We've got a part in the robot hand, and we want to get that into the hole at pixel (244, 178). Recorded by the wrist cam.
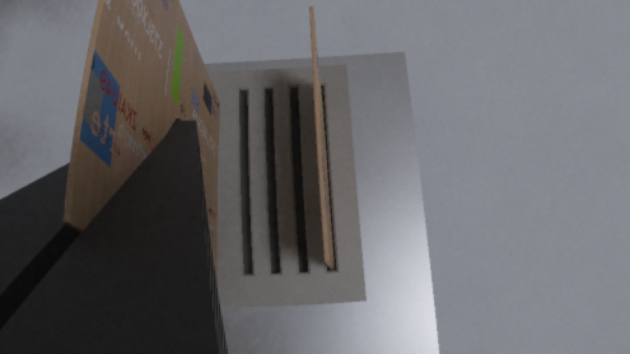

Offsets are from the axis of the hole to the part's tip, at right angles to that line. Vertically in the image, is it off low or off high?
Low
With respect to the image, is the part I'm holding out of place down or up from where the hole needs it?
down
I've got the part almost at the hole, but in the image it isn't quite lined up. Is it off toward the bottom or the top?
bottom
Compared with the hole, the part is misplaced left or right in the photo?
Left
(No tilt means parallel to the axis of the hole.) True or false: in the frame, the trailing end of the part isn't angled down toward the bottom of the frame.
True
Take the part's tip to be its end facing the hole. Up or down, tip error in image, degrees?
Down 5.8°
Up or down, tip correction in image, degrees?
Up 5.8°
